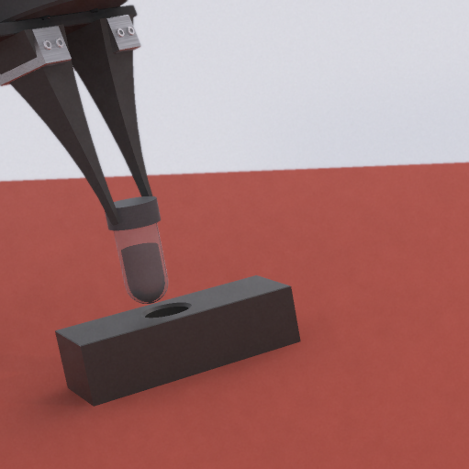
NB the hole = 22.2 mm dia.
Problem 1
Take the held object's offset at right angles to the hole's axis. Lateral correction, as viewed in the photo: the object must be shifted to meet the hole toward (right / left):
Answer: Right
